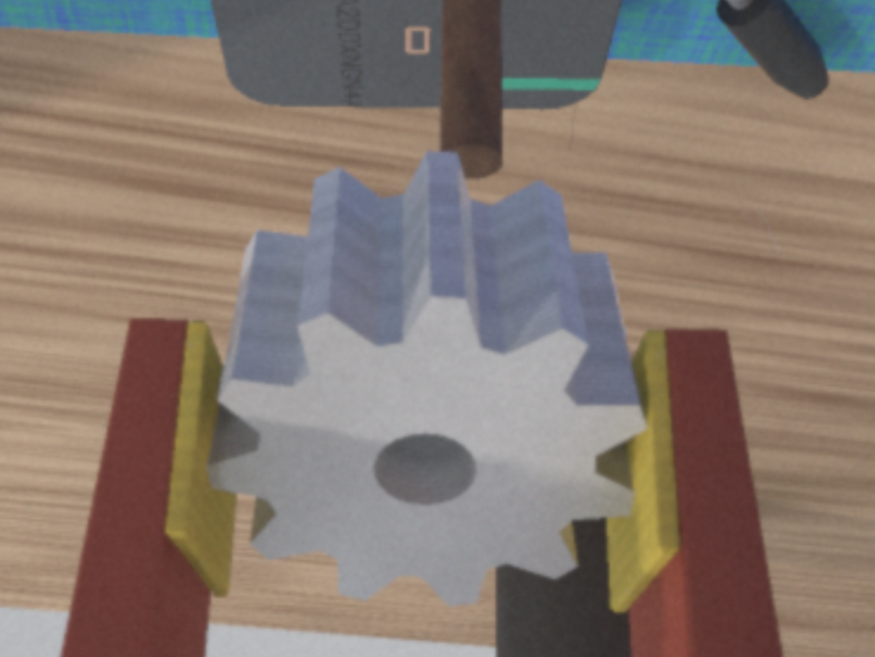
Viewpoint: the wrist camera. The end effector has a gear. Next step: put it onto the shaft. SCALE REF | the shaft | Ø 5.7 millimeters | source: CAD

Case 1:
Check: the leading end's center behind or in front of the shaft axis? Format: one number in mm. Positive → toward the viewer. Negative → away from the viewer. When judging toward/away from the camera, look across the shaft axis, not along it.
1

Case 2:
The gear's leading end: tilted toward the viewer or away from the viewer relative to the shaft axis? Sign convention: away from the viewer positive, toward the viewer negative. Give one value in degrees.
26

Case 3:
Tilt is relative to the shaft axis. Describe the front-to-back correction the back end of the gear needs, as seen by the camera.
Leaning away from the camera

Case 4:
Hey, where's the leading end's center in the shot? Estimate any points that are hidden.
(422,315)

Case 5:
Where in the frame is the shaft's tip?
(471,162)

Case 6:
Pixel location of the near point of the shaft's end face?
(472,145)

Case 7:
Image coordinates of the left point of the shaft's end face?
(439,162)

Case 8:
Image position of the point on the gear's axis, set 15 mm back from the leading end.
(424,441)

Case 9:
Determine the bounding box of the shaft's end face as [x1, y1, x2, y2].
[439, 145, 503, 179]

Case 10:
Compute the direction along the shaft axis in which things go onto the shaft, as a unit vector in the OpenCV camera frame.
[0.05, -0.91, 0.40]

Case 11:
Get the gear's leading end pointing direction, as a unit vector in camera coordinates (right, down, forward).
[0.05, -0.64, 0.77]

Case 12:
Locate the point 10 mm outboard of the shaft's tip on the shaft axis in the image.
(471,262)

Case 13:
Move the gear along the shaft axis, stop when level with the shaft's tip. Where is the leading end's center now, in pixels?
(425,157)

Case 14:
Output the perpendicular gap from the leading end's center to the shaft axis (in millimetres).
4 mm
